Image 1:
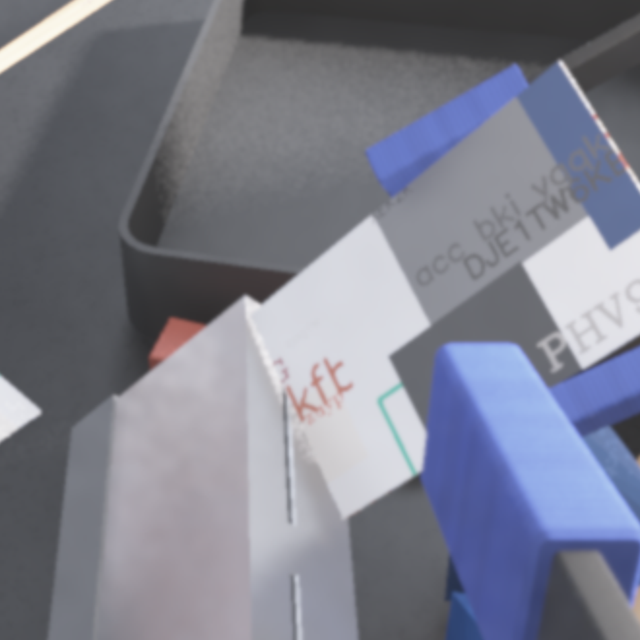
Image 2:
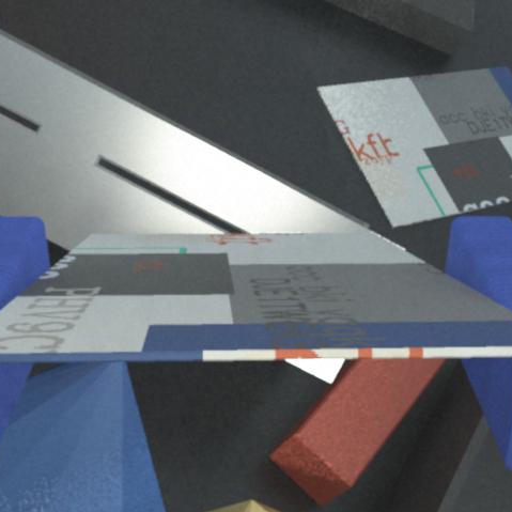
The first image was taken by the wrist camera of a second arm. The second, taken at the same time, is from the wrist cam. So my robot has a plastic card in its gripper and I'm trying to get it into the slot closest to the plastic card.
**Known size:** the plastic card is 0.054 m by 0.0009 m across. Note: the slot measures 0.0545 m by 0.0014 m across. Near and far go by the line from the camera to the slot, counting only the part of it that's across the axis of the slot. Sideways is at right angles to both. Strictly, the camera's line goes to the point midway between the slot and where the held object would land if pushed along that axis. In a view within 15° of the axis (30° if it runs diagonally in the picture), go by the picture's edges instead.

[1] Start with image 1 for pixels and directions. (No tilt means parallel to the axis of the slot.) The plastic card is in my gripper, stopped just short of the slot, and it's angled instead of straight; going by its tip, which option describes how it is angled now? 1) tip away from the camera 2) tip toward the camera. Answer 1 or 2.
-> 2
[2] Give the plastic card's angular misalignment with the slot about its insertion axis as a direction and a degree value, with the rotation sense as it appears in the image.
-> anticlockwise 28 deg
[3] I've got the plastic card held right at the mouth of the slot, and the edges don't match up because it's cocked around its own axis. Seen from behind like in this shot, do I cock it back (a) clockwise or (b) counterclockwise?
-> a
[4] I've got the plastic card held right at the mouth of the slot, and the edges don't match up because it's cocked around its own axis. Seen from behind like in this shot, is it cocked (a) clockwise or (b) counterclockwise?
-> b
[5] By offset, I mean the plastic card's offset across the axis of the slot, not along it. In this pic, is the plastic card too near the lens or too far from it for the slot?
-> Too far
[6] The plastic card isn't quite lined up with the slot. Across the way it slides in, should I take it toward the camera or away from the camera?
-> toward
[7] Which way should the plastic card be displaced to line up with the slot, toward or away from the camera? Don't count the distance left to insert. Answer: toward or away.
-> toward
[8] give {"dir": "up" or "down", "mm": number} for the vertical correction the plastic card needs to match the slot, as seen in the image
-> {"dir": "down", "mm": 0.9}
